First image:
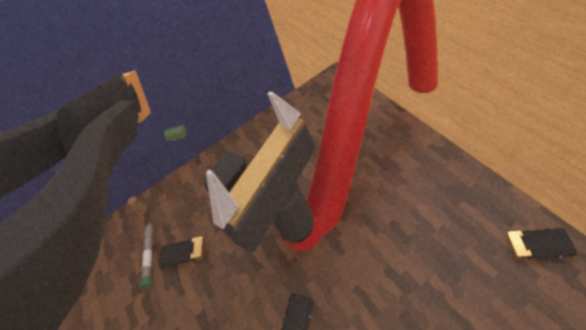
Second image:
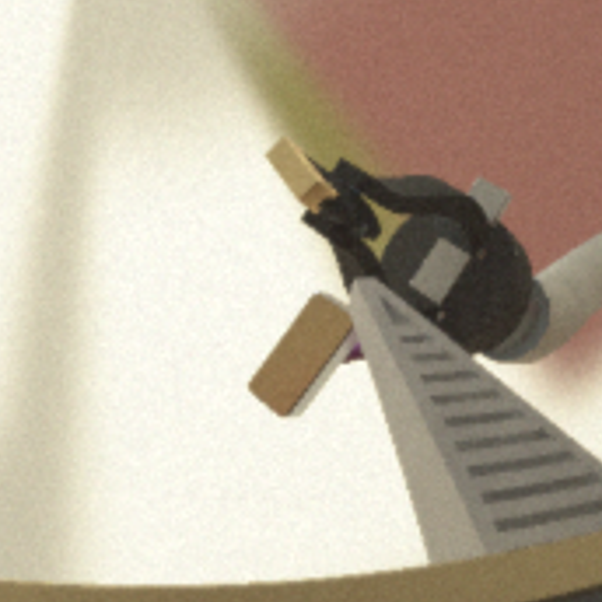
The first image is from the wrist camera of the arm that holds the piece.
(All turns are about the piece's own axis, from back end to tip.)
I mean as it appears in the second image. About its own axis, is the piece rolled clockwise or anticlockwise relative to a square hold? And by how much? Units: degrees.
16° clockwise
